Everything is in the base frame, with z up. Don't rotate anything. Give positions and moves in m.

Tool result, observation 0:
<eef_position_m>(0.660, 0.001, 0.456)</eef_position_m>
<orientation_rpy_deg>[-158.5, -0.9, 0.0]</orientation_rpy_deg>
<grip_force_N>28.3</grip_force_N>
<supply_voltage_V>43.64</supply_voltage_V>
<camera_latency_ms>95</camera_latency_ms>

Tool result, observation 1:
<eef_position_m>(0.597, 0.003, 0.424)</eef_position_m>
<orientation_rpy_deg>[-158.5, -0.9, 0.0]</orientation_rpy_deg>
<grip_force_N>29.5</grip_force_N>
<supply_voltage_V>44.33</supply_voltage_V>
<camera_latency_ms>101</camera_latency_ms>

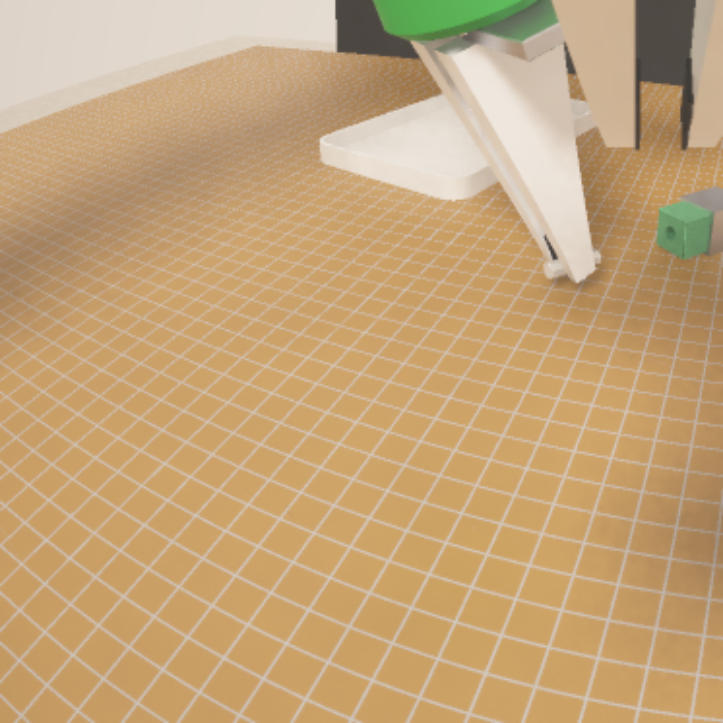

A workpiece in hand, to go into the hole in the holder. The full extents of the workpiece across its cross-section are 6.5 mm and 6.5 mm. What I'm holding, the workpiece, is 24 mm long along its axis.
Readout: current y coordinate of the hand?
0.003

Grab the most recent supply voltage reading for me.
44.33 V
